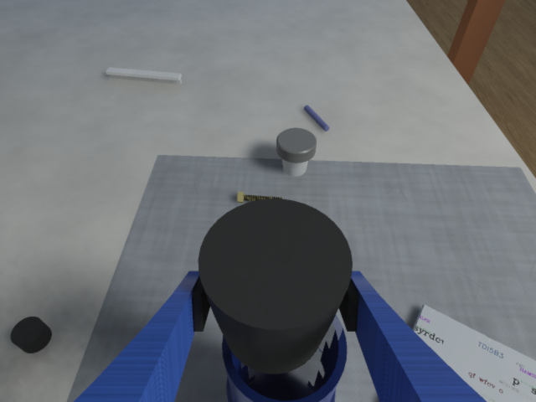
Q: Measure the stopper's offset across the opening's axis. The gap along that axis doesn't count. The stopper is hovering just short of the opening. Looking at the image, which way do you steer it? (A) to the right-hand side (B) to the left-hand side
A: A
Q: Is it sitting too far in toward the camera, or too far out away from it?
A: Too far out away from it
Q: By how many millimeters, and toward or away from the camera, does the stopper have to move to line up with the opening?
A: 3 mm toward the camera.
